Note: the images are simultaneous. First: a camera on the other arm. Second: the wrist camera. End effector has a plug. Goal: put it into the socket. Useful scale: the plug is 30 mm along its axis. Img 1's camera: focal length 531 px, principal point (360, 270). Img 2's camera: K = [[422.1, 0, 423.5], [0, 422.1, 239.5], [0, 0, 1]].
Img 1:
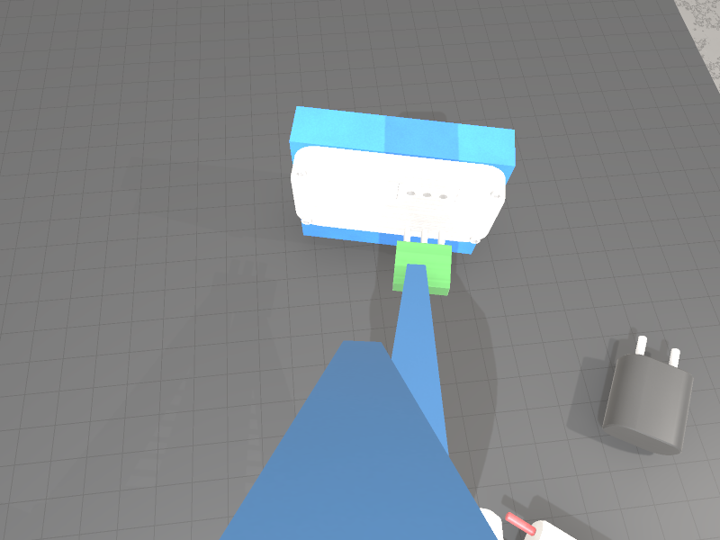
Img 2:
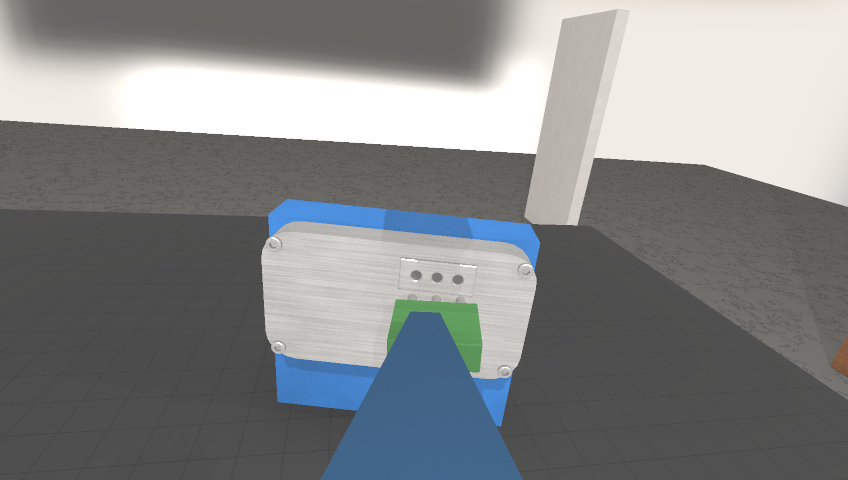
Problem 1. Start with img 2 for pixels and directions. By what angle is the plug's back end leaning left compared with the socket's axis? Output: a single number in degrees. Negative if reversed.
0.0
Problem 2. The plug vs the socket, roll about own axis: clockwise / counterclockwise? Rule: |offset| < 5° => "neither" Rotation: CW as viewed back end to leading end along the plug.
neither
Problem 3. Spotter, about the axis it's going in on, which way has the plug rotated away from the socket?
Counterclockwise
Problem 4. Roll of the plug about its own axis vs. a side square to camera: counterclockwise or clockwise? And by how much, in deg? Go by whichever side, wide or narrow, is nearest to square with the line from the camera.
0.6° clockwise
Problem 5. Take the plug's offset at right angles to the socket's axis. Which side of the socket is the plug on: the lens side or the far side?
the lens side
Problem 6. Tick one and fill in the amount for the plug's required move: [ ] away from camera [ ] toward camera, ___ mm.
Away from camera, 3.0 mm
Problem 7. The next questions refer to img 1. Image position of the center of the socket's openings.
(427, 195)
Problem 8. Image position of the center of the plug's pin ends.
(424, 230)
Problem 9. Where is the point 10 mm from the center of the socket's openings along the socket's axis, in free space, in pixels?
(425, 213)
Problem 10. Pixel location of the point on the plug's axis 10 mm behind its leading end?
(423, 249)
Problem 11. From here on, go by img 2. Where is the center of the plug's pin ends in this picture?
(436, 299)
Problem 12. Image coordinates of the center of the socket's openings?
(437, 278)
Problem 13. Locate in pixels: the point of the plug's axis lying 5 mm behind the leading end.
(436, 307)
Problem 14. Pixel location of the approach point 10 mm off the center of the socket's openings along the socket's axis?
(436, 291)
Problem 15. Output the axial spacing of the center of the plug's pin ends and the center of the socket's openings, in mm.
21.1
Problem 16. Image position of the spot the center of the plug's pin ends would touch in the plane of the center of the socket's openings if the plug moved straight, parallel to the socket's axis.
(437, 271)
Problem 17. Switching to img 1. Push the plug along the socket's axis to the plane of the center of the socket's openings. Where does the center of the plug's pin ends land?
(427, 192)
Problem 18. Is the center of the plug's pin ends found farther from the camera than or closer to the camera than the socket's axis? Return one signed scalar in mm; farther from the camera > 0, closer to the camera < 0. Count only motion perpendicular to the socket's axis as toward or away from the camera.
-3.0
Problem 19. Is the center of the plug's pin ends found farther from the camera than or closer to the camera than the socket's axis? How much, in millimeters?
3.0 mm closer
